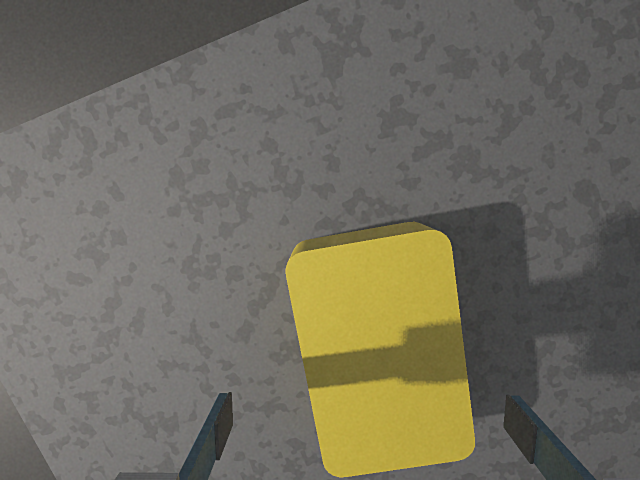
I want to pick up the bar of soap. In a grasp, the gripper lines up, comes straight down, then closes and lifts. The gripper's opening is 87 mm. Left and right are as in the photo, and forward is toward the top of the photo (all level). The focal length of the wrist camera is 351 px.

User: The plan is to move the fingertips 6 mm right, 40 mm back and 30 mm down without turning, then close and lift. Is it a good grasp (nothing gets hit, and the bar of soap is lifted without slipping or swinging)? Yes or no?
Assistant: No
